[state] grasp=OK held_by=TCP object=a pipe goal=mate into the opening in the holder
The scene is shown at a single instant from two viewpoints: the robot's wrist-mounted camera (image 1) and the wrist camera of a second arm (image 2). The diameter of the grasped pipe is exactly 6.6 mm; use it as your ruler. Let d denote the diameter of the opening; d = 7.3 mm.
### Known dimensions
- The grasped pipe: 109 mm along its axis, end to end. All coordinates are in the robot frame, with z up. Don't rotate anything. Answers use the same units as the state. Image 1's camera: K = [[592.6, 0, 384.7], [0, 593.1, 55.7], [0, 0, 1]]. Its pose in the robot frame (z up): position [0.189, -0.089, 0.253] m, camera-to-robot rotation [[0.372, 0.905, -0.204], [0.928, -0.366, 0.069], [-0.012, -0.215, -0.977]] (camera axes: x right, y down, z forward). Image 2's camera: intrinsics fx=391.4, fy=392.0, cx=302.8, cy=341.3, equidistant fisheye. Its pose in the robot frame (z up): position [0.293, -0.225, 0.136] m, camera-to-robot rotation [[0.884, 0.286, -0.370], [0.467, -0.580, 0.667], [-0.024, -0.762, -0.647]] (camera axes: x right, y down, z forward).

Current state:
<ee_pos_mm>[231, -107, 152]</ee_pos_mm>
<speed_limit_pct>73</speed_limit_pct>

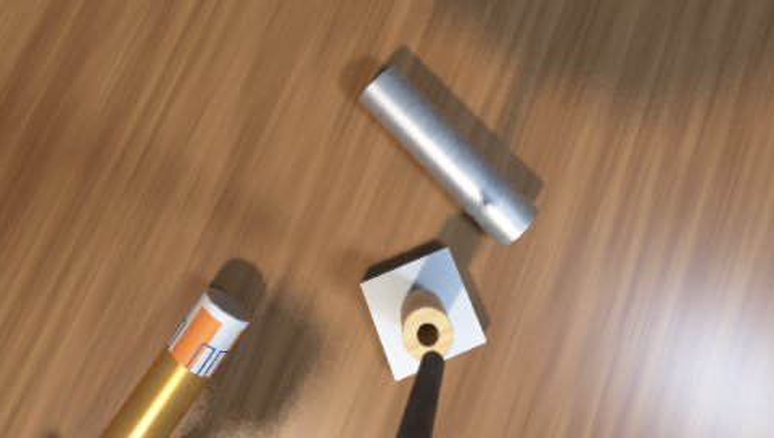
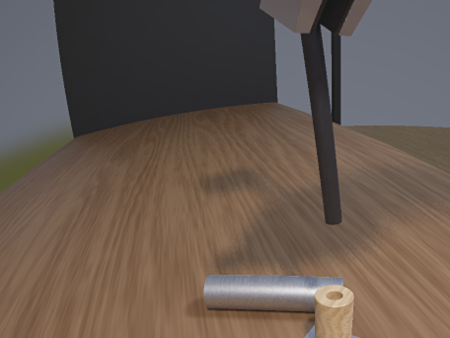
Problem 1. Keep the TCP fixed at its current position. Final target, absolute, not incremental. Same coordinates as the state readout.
[231, -107, 152]

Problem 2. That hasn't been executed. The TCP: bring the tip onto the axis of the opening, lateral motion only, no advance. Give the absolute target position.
[232, -107, 152]

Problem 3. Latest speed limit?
73%
